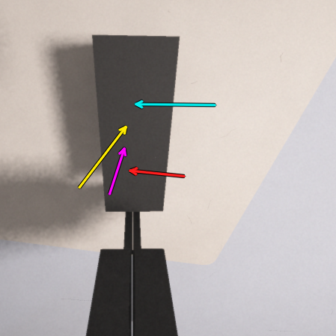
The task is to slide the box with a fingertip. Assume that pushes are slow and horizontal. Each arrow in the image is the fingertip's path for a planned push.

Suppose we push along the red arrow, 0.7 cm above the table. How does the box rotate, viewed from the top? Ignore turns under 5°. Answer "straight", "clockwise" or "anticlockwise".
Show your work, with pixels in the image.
The push goes from [184, 176] to [130, 170].
In the image, it goes mostly left.
The center of mass is at [134, 124]. Projected to the push's height, it's at [134, 116].
The push's line passes below the center of mass.
Pushing left, below the center of mass, turns it clockwise.
Answer: clockwise
